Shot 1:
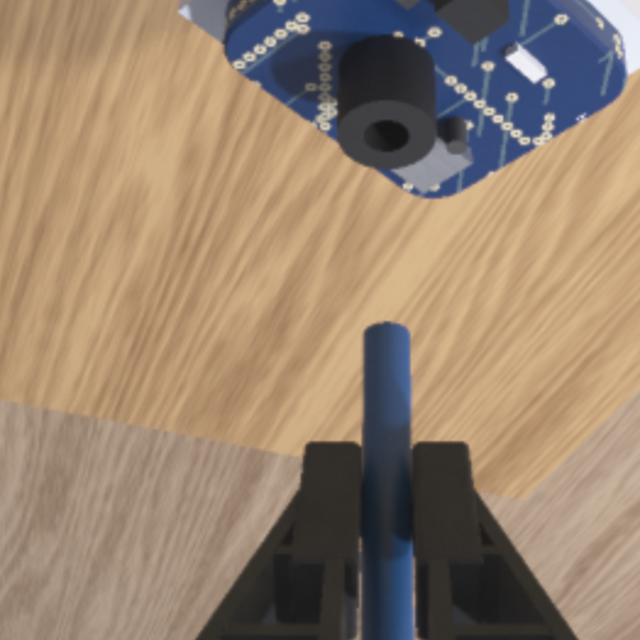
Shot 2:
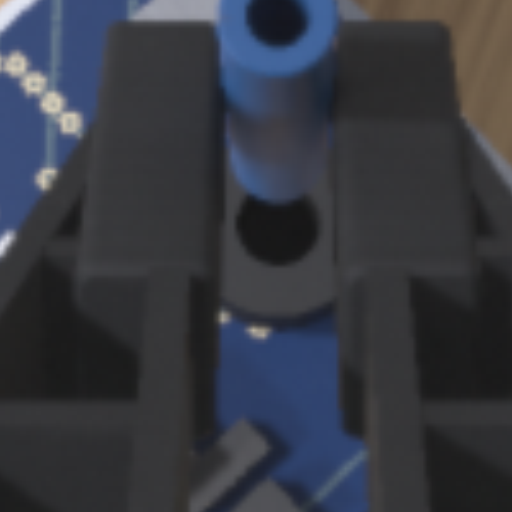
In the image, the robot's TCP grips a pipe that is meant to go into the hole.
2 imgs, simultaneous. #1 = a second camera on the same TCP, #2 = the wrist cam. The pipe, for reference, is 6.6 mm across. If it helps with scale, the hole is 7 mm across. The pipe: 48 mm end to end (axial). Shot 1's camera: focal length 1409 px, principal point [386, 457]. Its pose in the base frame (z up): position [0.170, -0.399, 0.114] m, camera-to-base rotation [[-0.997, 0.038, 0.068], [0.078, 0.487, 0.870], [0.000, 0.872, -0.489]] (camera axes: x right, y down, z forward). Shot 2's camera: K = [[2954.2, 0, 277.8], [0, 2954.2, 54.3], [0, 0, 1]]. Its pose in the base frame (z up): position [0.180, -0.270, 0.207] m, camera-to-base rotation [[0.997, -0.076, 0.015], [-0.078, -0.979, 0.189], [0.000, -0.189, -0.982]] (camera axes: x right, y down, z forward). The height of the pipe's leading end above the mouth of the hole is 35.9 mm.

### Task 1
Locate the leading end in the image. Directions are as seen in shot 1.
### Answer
[386, 335]
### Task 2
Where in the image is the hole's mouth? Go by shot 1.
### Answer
[386, 136]
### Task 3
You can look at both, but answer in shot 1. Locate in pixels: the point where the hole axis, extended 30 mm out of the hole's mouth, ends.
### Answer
[386, 300]
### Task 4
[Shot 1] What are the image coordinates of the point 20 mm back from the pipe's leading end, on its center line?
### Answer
[386, 462]
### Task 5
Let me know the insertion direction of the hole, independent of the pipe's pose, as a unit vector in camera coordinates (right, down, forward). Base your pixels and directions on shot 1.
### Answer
[0.00, -0.87, 0.49]
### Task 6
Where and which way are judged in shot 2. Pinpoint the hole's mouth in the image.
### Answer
[278, 223]
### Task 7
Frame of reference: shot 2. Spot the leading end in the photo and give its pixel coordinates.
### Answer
[278, 155]
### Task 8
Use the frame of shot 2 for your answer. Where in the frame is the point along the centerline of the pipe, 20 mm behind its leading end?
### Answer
[278, 105]
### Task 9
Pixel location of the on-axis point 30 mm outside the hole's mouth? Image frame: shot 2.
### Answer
[278, 167]
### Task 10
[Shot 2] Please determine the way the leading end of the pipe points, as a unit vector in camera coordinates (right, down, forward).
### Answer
[0.00, 0.19, 0.98]
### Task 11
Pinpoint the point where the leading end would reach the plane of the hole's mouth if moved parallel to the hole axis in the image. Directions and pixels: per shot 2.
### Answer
[278, 223]
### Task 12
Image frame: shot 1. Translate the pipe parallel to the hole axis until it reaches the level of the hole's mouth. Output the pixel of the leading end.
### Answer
[386, 136]
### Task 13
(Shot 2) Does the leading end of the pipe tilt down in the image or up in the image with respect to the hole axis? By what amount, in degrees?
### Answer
0°
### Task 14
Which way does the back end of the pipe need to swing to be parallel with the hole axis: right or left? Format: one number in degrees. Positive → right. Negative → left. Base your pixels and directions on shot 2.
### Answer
0
